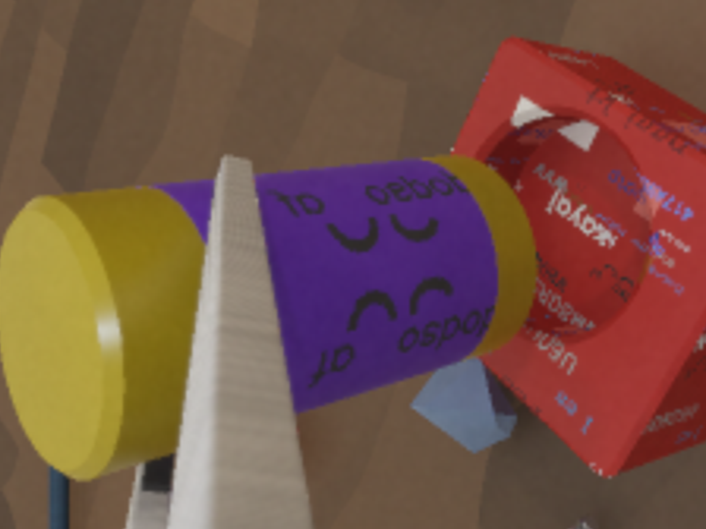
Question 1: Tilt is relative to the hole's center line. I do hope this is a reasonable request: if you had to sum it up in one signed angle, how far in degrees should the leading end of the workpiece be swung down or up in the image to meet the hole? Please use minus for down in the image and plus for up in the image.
-6.2°
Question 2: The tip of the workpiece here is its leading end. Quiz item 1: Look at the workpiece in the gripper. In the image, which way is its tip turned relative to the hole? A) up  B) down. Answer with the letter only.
A
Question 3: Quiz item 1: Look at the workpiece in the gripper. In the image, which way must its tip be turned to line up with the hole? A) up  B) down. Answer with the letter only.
B
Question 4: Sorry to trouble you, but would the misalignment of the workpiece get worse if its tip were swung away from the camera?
No
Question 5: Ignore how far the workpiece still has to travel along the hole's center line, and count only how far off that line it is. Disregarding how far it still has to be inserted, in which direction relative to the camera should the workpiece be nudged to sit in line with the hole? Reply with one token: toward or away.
toward
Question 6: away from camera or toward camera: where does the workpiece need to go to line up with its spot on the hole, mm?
toward camera, 11.3 mm
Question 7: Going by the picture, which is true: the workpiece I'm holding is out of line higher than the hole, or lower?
lower
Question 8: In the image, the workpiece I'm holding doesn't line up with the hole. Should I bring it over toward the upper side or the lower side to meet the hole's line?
upper
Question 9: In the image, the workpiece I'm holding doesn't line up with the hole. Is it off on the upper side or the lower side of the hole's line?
lower
